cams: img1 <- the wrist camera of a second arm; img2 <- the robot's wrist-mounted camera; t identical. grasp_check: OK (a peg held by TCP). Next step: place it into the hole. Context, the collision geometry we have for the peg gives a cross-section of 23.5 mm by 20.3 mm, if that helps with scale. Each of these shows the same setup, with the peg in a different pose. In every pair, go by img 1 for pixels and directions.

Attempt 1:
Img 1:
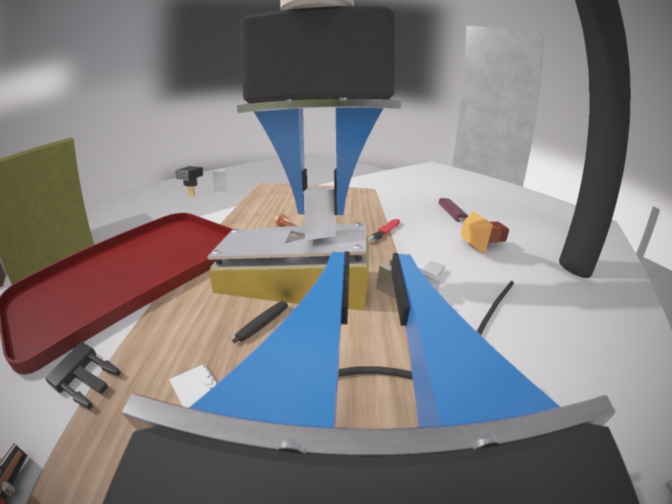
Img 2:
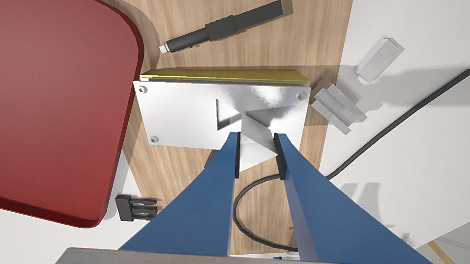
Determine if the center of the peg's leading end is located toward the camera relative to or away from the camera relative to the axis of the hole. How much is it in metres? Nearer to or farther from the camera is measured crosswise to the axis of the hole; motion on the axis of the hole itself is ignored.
toward, 0.0113 m
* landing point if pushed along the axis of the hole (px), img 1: [317, 239]

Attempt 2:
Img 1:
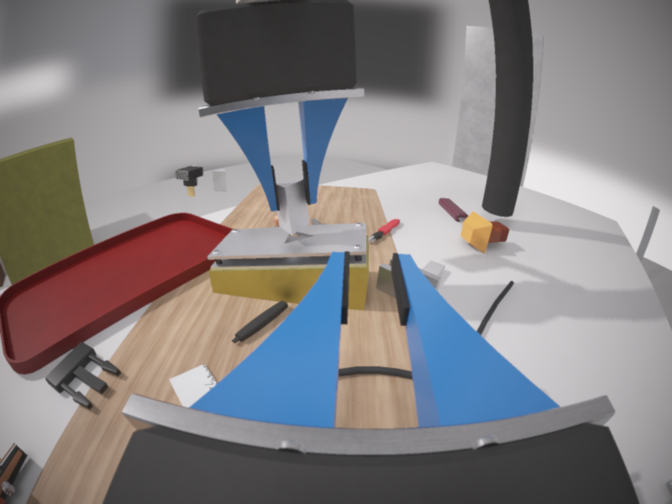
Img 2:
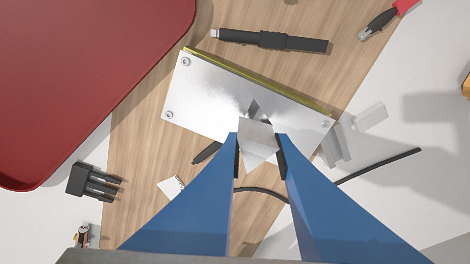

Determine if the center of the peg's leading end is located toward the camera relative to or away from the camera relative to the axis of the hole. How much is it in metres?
toward, 0.0053 m
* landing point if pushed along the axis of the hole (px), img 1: [295, 239]
